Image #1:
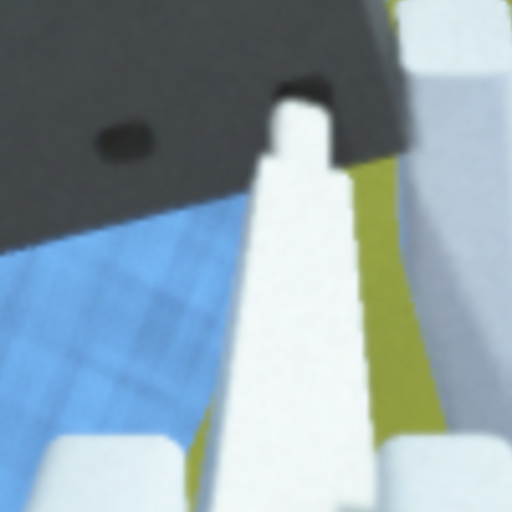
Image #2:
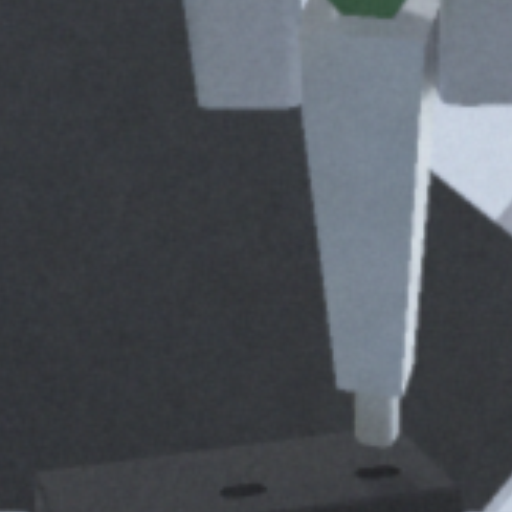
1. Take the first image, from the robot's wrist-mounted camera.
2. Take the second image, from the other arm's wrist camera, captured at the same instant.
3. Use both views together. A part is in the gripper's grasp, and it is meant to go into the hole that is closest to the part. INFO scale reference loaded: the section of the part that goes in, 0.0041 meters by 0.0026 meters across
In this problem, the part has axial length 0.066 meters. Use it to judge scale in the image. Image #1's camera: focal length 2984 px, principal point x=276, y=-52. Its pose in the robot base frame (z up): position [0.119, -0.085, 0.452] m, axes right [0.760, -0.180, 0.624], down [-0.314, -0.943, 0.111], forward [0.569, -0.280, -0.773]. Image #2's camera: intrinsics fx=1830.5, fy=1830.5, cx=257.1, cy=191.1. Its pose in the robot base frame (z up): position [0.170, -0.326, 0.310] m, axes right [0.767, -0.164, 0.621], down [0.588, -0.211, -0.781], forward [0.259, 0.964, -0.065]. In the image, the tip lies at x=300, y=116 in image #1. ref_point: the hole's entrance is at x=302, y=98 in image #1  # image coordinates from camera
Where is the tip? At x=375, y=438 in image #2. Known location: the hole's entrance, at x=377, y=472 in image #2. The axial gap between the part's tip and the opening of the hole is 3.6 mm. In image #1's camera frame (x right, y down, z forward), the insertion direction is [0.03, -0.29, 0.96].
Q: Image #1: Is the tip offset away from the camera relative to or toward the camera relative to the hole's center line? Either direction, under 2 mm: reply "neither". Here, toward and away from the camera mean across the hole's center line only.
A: neither
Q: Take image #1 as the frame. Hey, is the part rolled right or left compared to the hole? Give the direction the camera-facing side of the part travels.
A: Right
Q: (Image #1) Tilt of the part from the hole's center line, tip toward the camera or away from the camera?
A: Toward
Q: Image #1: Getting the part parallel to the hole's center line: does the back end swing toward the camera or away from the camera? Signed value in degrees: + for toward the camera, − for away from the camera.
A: 21
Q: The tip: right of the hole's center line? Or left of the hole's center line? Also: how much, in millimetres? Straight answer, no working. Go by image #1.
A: Left, 0.1 mm
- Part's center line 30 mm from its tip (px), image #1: x=286, y=422
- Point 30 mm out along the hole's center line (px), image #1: x=291, y=256
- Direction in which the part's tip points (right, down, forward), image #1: [0.04, -0.62, 0.78]
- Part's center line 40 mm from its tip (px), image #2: x=370, y=91
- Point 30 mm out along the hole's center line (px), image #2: x=369, y=177
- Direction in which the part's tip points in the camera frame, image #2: [0.05, 0.83, 0.56]
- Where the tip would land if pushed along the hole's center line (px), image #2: x=376, y=472
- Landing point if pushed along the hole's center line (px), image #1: x=301, y=99
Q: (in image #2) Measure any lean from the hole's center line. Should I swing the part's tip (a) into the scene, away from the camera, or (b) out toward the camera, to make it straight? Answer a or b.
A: b
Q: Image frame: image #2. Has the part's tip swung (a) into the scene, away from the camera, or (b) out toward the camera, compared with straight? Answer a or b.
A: a
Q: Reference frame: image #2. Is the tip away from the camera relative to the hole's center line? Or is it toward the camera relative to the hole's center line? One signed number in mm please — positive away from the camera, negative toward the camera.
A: -0.1
